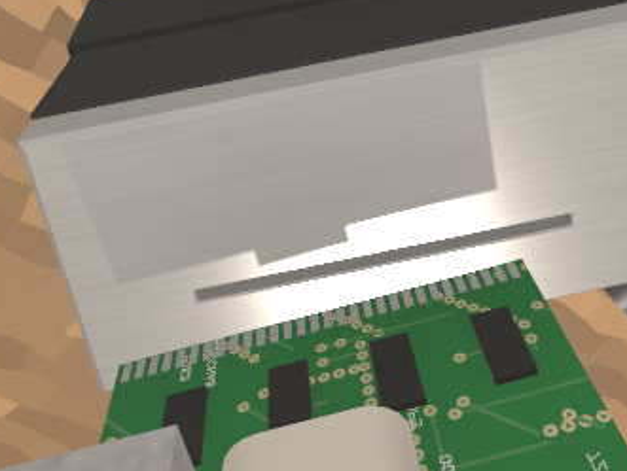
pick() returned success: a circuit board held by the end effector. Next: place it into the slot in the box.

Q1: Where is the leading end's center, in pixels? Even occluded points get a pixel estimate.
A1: [323, 315]
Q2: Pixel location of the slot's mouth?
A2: [385, 258]
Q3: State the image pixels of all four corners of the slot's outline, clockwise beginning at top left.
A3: [198, 291], [567, 215], [568, 226], [201, 301]
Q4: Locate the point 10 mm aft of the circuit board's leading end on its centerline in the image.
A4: [328, 364]
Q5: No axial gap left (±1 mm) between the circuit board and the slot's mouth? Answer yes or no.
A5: No
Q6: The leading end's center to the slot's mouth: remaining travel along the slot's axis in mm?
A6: 10.0 mm
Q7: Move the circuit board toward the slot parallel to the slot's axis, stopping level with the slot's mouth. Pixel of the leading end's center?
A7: [318, 272]
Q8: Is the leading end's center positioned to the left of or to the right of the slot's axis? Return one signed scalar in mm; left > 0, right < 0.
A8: 11.0
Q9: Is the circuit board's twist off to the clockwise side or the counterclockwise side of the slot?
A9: counterclockwise
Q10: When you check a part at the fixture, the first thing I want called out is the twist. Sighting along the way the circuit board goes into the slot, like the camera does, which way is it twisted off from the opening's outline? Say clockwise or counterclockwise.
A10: counterclockwise
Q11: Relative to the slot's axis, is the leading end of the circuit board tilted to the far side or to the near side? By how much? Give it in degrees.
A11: Far side, 1°
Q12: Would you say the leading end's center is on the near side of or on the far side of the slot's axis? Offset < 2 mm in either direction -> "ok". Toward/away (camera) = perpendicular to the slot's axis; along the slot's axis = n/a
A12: ok
